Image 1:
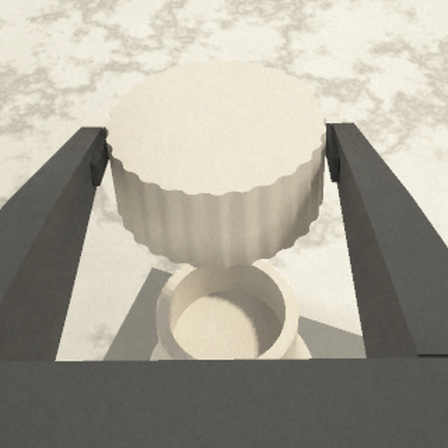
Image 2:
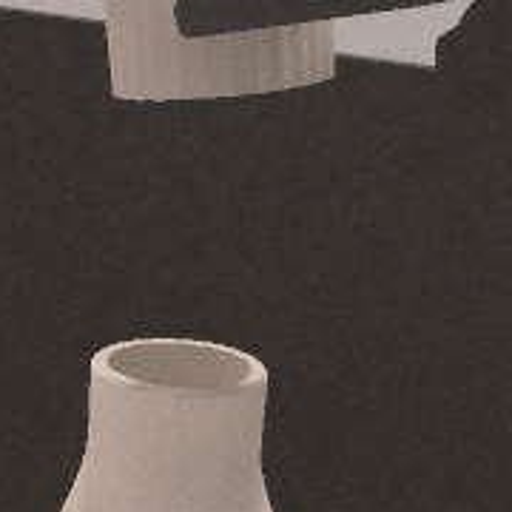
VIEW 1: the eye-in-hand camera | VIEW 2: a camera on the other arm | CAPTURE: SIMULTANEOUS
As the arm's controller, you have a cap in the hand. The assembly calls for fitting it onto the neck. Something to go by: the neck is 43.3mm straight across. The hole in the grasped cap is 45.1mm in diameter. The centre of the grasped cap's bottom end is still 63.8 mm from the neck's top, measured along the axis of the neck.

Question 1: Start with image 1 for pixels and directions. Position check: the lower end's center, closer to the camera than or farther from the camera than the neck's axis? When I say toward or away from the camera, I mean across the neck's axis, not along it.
Closer
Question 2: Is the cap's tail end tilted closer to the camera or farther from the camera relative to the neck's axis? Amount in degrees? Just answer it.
9 deg farther
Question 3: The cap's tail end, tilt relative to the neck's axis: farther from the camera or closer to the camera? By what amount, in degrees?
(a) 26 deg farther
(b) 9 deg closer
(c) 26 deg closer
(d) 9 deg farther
d
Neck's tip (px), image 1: (226, 310)
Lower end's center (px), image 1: (220, 191)
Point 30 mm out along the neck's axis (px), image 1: (223, 253)
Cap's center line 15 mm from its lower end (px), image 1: (217, 142)
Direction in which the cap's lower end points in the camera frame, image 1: [0.04, 0.80, 0.60]
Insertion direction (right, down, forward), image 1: [0.03, 0.70, 0.71]
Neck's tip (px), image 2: (179, 364)
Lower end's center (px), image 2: (223, 84)
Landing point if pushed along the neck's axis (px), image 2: (201, 366)
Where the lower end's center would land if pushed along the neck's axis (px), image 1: (227, 326)
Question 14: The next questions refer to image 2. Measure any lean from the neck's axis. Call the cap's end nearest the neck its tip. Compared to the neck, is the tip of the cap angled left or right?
Right.
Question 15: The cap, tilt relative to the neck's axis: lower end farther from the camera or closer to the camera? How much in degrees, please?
1 deg closer
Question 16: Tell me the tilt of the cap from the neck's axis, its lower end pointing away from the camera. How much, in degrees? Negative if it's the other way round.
-1
